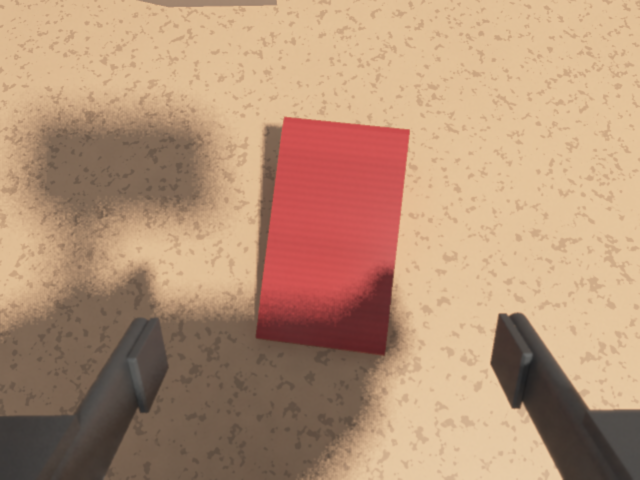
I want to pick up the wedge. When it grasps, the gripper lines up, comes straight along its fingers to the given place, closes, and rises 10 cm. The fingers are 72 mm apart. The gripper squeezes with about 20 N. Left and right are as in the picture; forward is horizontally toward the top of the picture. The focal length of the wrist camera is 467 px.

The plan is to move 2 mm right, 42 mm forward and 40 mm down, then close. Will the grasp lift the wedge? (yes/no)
yes

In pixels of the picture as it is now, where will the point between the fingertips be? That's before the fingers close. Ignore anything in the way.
(333, 227)
